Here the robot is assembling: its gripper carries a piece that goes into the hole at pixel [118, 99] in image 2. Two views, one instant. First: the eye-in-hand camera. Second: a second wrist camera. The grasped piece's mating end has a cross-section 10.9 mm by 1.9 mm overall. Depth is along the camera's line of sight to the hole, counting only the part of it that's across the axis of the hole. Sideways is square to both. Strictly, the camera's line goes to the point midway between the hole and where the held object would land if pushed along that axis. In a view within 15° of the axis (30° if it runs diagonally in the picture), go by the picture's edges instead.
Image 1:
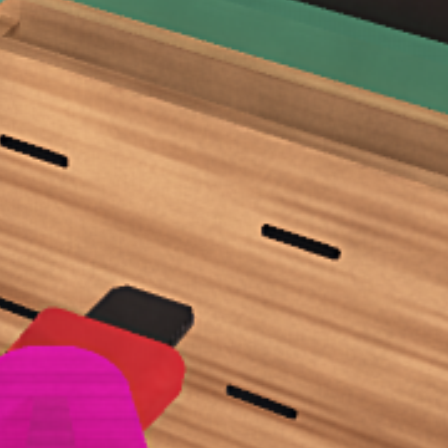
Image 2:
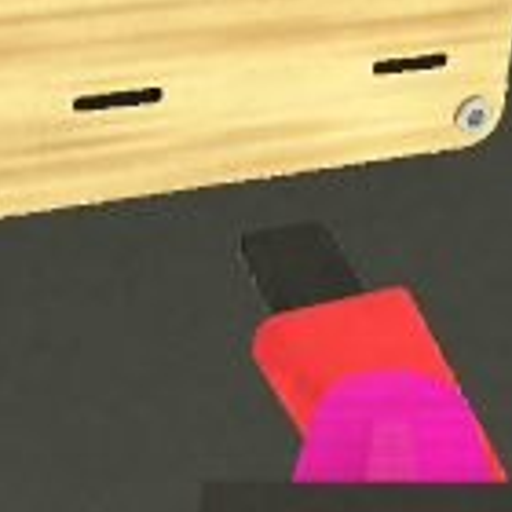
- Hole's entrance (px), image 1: (300, 242)
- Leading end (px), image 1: (157, 300)
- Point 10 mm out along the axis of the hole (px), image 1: (276, 281)
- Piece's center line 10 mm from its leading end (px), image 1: (125, 334)
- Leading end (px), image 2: (279, 232)
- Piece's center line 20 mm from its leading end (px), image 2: (350, 355)
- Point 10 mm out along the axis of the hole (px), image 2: (143, 135)
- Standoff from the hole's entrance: 28 mm
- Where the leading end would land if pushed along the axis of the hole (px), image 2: (196, 124)
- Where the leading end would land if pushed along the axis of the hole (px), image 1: (235, 189)
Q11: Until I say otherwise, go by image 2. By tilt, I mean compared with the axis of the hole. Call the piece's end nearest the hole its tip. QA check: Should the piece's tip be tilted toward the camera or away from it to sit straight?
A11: The tip should be tilted 9.3° away from the camera.
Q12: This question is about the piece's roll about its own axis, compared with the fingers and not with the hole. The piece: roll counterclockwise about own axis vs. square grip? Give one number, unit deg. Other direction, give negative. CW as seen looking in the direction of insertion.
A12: -3.3
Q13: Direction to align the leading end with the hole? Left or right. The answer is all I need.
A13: Left
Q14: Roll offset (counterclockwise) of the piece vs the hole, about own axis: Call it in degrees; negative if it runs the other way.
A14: 2.3
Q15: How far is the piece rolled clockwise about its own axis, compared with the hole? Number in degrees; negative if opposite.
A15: -2.3
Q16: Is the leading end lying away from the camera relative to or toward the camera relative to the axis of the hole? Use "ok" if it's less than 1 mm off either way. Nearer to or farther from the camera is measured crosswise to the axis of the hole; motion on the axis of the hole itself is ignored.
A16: Away
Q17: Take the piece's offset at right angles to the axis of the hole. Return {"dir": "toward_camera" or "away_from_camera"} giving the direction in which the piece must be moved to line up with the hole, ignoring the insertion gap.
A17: {"dir": "toward_camera"}
